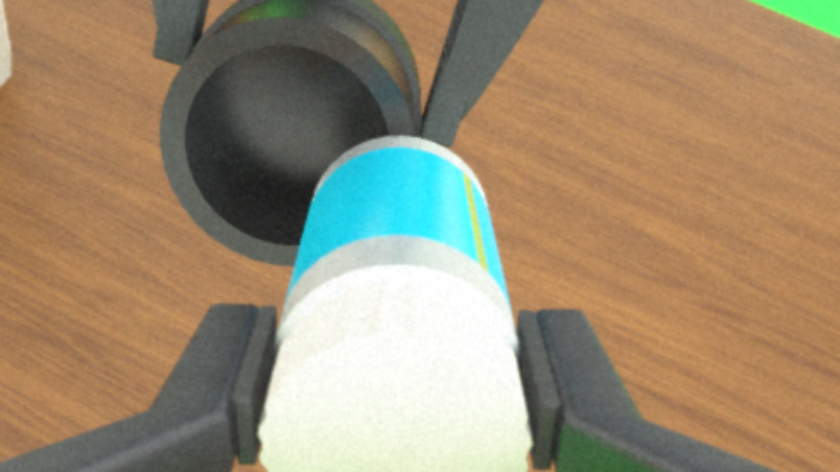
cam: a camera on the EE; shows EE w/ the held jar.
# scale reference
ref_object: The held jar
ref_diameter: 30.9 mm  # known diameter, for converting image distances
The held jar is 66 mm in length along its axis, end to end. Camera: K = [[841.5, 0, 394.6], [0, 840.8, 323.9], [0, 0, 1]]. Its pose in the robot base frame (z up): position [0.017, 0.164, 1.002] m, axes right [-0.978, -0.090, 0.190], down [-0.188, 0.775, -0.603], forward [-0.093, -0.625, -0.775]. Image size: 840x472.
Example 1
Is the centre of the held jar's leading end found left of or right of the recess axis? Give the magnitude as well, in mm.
21.2 mm right
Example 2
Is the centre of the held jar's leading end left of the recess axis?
No
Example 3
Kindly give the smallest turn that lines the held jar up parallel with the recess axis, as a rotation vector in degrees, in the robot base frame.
[0, 0, 0]
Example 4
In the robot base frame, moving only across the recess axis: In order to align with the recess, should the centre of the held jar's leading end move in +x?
Yes
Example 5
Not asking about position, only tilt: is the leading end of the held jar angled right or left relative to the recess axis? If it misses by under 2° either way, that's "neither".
neither
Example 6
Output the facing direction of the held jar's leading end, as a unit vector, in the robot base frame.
[0.00, -0.93, -0.38]
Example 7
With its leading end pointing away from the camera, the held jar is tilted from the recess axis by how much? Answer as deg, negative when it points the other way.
0
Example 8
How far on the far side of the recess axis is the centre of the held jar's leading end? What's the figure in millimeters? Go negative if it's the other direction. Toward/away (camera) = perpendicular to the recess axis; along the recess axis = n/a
6.5
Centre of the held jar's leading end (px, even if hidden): [398, 218]
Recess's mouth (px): [287, 151]
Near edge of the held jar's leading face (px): [415, 145]
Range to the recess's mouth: 15.1 cm
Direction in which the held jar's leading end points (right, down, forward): [0.01, -0.49, 0.87]
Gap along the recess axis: 4.4 mm
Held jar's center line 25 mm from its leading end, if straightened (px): [397, 281]
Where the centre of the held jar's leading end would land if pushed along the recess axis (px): [399, 209]
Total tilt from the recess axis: 0°
